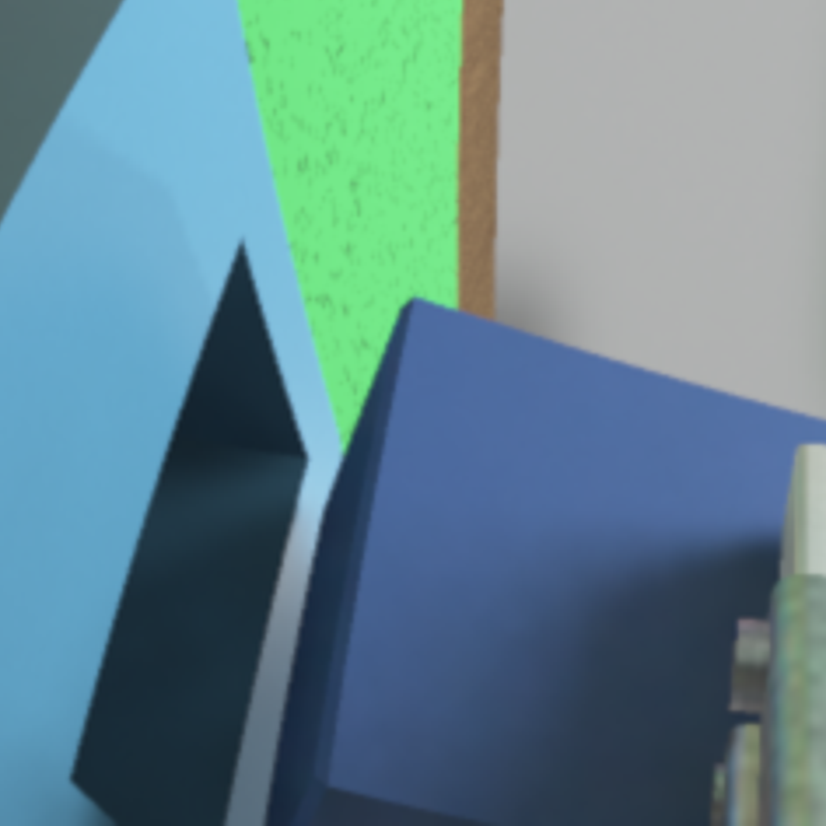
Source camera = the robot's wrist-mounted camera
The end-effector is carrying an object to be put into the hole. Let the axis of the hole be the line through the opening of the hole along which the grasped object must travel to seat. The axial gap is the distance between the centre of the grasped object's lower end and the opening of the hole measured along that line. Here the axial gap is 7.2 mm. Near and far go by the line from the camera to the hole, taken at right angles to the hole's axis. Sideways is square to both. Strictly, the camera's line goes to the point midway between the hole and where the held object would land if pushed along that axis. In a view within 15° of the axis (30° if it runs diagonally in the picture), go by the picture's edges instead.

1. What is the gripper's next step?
Tilt the object's tail end 7° up in the image and 19° towards the camera, pivoting on its leading end. Roll it 10° counterclockwise, as seen from its tail end. Move the object 0.7 mm up in the image and 1.8 mm towards the camera. Then guide it straight in.
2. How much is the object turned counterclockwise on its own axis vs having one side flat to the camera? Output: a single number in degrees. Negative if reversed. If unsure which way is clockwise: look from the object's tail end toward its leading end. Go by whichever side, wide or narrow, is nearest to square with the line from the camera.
-32
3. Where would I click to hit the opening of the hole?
(212, 586)
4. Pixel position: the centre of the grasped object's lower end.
(317, 614)
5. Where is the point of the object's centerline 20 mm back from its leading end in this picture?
(589, 684)
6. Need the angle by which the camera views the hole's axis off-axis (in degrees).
71
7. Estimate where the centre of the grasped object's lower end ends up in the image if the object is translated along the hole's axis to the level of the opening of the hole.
(219, 597)
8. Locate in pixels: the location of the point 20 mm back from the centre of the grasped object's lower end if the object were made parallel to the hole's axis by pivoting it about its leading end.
(604, 651)
